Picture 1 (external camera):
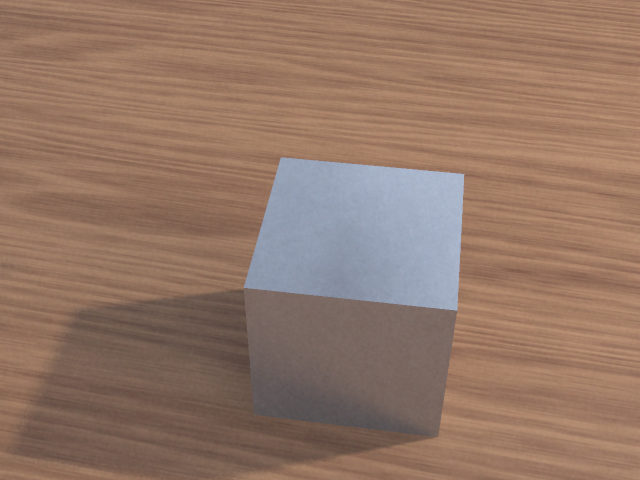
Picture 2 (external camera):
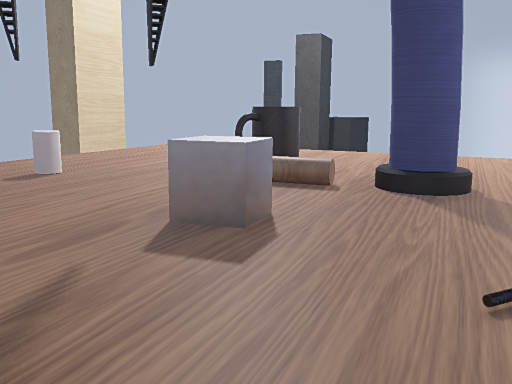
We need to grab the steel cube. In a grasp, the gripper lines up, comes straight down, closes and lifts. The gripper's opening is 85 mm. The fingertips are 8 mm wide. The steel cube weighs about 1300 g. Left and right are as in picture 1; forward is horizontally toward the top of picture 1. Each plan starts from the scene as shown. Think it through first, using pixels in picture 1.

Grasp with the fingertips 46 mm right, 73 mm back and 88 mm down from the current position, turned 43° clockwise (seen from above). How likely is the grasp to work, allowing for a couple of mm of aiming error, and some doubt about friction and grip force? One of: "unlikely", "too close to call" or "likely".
Open fingertips: (462, 371) and (481, 184)
Their height above the table: 17 mm
Way in: a finger hits the steel cube at (458, 288).
Answer: unlikely

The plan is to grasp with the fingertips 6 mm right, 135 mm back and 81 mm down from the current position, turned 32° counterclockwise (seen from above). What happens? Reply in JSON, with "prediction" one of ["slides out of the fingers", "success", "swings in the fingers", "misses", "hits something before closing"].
Open fingertips: (215, 363) and (507, 477)
Their height above the table: 23 mm
Way in: clear.
The fingers overlap it by 31 mm from their tips.
They meet a corner or a slope.
That's too steep for friction to hold.
Answer: {"prediction": "slides out of the fingers"}

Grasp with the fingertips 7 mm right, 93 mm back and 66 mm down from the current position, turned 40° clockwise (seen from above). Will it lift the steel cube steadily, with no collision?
Open fingertips: (337, 381) and (369, 172)
Their height above the table: 39 mm
Way in: clear.
The fingers overlap it by 16 mm from their tips.
Width at the pads: 54 mm
Once gripped, the pads press on it head-on.
Weight: about 1300 g
Center of mass: (358, 295), 1 mm horizontally from the middle of where it's gripped
The pads can hold that.
Answer: Yes.
